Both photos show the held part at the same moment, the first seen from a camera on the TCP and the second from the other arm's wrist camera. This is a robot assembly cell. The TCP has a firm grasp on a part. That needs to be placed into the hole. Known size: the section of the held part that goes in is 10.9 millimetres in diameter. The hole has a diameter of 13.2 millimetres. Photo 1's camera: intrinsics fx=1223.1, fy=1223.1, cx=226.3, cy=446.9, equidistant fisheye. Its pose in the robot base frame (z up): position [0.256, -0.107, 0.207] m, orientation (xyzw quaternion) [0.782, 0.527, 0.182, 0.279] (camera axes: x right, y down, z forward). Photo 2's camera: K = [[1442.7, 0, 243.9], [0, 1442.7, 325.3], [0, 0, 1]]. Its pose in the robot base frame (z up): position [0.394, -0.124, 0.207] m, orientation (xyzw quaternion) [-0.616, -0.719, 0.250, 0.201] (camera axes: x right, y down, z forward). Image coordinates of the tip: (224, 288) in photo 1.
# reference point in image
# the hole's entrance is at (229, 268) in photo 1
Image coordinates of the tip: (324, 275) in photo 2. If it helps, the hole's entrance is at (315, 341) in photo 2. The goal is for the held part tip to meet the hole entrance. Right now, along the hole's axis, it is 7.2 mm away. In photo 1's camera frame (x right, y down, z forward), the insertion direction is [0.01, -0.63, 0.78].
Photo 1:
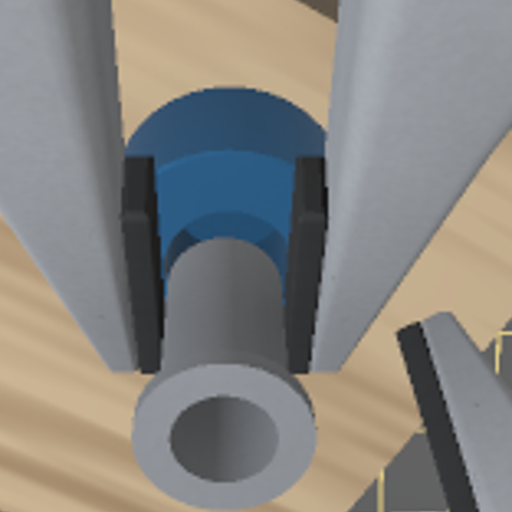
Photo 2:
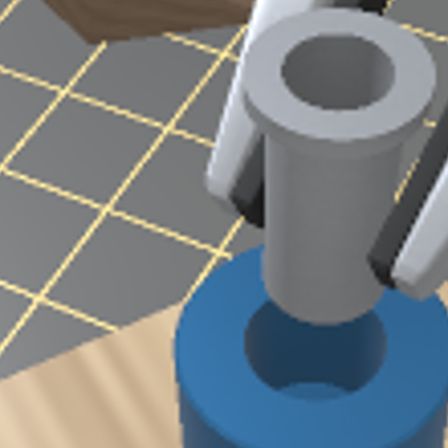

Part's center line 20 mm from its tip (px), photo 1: (224, 410)
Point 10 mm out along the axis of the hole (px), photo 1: (228, 322)
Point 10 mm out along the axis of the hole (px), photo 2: (317, 272)
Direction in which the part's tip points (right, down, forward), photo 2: [0.00, 0.62, 0.79]
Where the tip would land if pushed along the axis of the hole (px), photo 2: (322, 324)
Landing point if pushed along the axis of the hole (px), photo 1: (225, 251)

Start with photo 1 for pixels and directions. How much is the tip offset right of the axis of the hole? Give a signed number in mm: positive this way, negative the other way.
-0.4

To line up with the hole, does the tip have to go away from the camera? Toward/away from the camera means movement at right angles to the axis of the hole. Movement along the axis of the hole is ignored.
Yes

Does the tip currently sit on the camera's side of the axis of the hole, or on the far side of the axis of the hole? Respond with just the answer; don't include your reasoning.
Camera's side
